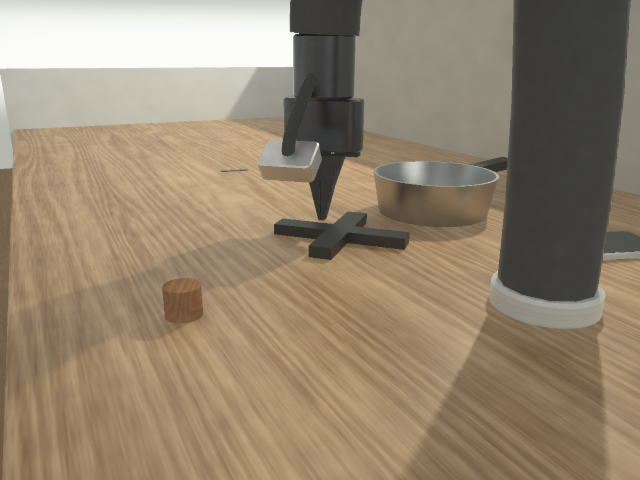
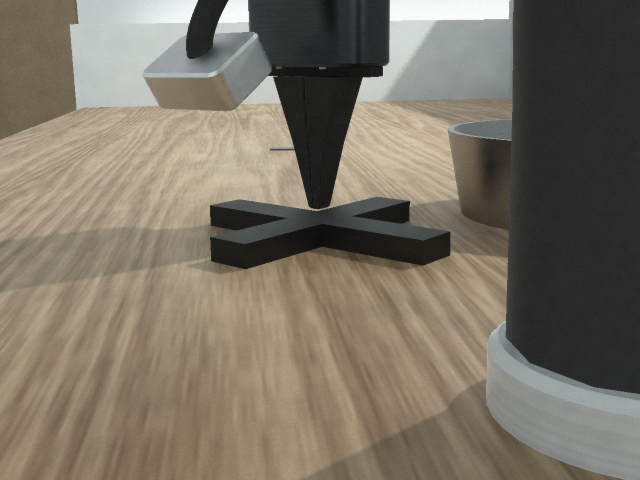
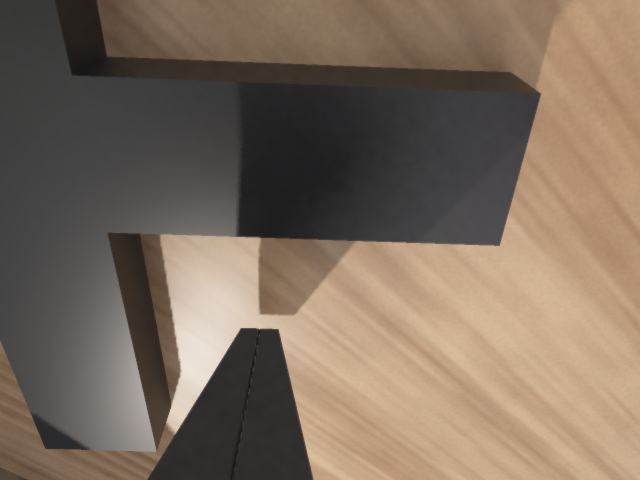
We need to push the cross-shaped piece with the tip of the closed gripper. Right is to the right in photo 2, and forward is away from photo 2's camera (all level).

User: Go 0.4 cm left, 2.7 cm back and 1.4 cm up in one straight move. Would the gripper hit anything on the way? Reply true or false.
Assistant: false
